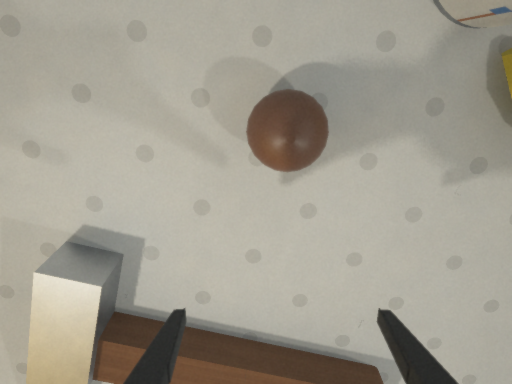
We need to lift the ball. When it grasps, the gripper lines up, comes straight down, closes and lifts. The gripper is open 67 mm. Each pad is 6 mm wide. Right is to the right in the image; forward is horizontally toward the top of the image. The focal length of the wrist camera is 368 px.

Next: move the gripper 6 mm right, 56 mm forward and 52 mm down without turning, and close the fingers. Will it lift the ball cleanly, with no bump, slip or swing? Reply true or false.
true
